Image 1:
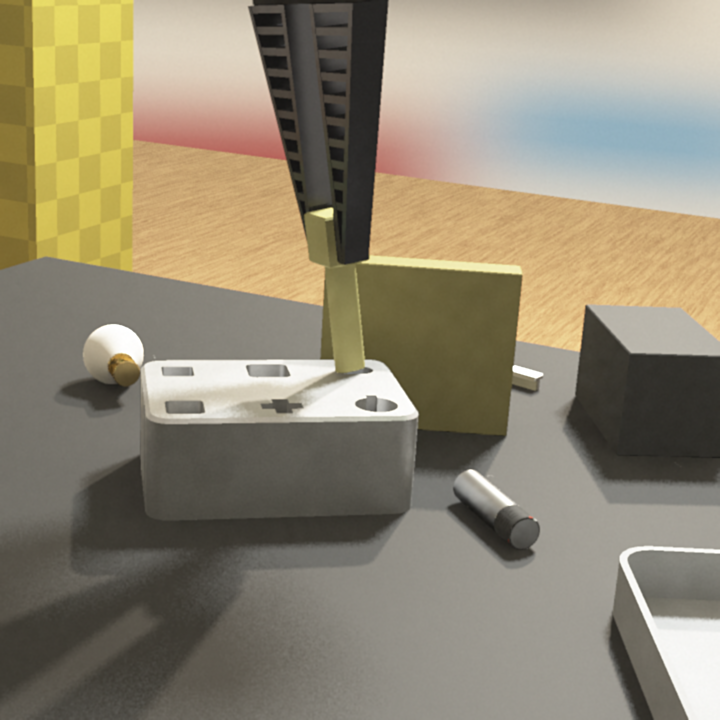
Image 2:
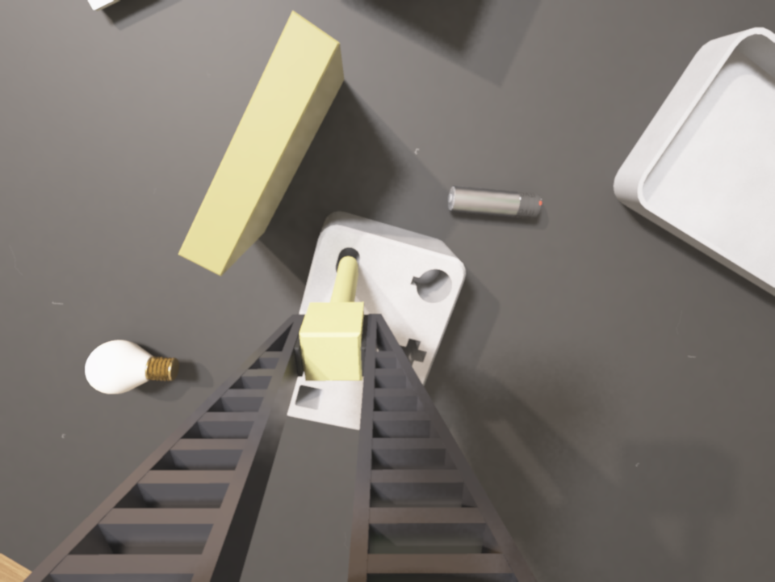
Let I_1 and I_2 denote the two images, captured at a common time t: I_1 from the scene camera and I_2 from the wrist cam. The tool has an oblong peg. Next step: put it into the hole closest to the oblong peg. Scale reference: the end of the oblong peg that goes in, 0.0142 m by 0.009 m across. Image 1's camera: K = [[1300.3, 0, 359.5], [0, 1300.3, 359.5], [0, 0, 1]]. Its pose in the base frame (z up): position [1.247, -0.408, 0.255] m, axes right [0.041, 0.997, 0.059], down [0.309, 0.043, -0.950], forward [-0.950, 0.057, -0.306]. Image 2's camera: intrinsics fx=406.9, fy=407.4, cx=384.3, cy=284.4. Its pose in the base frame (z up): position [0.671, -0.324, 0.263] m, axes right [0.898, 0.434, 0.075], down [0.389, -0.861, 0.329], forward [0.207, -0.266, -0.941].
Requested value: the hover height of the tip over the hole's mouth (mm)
1 mm
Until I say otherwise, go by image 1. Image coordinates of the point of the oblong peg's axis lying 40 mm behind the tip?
[341, 282]
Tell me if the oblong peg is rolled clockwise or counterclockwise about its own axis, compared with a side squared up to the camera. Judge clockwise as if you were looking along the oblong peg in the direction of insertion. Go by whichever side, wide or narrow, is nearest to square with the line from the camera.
Counterclockwise
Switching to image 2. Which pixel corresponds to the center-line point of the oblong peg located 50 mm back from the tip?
[338, 324]
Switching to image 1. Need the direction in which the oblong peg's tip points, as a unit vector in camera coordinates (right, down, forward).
[0.09, 0.95, 0.30]
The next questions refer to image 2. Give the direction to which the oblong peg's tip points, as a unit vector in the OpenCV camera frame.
[0.00, -0.45, 0.89]
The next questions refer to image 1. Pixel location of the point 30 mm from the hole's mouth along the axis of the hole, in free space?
[359, 306]
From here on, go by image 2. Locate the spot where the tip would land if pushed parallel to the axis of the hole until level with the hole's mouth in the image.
[349, 269]
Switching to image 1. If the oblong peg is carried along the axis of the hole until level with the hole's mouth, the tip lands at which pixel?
[350, 371]
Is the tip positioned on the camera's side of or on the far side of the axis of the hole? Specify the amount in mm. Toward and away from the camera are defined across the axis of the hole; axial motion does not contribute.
Camera's side, 2 mm
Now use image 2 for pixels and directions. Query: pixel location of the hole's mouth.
[347, 262]
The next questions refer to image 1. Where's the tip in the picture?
[350, 368]
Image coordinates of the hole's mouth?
[355, 370]
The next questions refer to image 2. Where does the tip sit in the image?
[349, 269]
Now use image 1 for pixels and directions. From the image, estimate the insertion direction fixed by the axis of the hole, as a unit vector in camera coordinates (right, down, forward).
[-0.06, 0.95, 0.31]
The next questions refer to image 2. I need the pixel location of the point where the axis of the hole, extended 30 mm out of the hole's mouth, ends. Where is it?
[347, 282]
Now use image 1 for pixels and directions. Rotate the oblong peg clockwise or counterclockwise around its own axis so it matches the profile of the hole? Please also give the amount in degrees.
Clockwise, 18°
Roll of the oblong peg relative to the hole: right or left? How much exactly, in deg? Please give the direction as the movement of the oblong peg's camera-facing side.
Right, 18°
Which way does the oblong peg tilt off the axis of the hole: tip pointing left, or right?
Right
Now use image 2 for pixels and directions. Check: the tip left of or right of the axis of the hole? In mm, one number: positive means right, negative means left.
1
